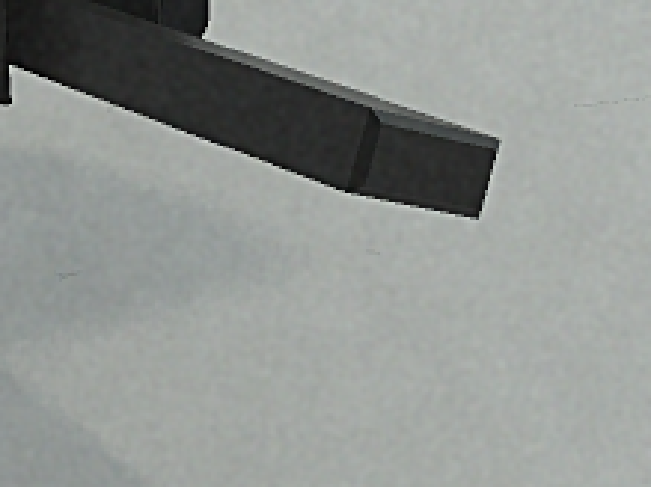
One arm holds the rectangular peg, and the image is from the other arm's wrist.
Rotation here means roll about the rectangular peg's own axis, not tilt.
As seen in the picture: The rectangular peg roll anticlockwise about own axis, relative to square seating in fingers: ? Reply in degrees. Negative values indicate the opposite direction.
-22
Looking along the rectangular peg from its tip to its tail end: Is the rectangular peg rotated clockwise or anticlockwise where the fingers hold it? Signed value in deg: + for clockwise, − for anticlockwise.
22
